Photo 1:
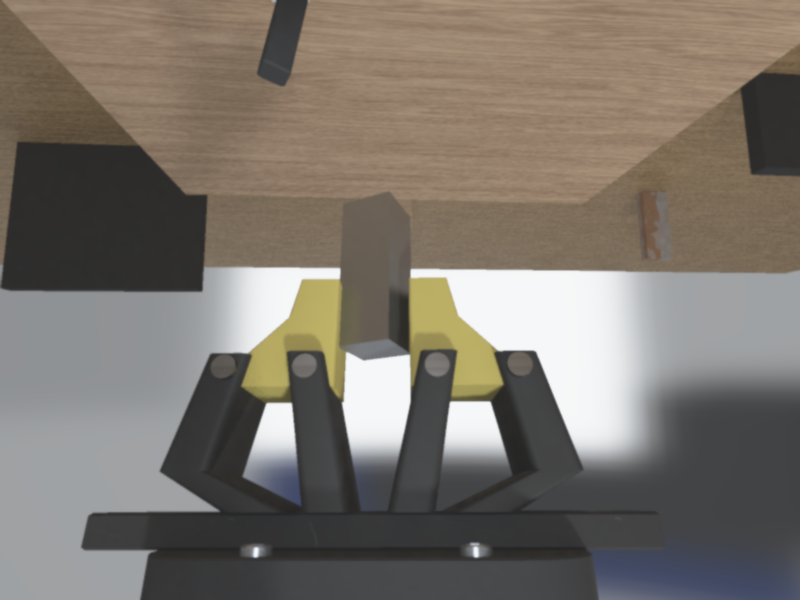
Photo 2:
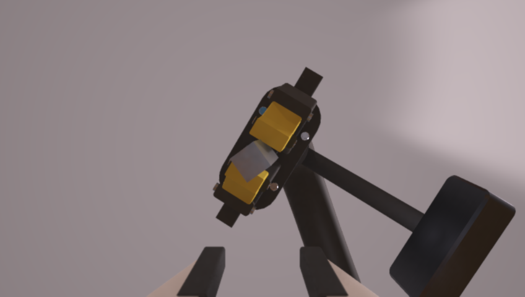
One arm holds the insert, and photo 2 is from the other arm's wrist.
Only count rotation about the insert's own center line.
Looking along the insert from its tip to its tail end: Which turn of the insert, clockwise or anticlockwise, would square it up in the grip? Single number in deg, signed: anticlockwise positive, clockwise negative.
23
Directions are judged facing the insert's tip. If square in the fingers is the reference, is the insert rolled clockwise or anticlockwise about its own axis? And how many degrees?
clockwise, 23°
